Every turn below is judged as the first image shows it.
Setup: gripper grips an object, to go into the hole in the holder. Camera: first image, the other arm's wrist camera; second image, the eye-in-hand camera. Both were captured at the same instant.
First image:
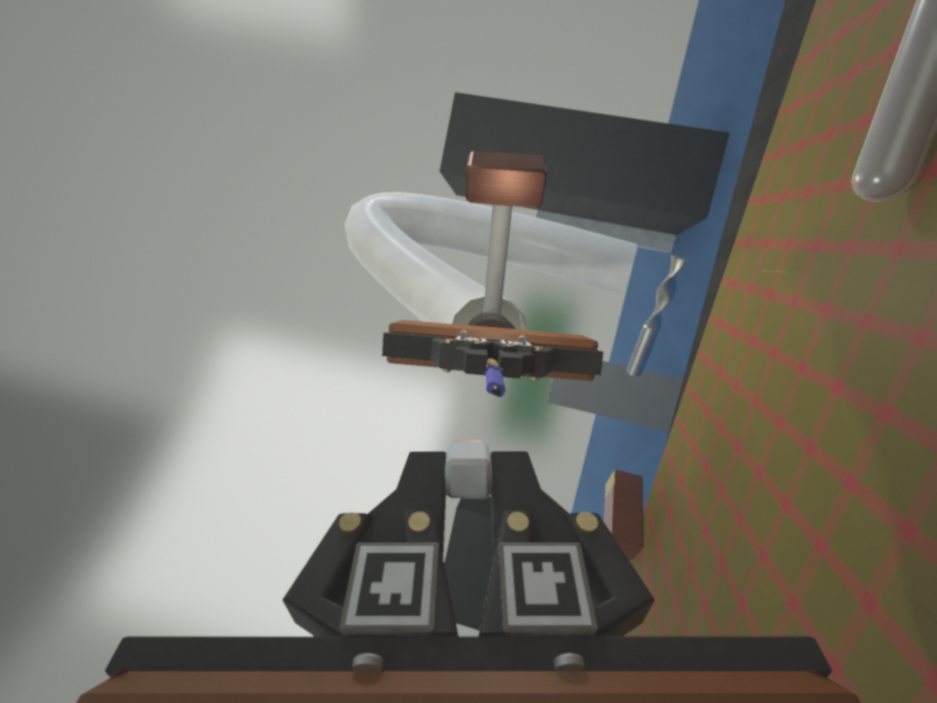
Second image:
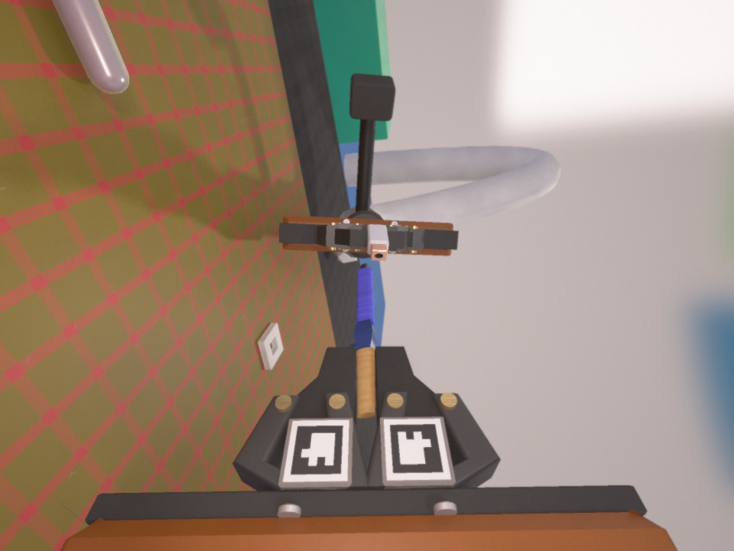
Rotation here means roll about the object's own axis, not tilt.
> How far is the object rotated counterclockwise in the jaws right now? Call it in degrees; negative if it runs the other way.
-17
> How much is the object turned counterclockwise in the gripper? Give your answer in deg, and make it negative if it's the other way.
-17
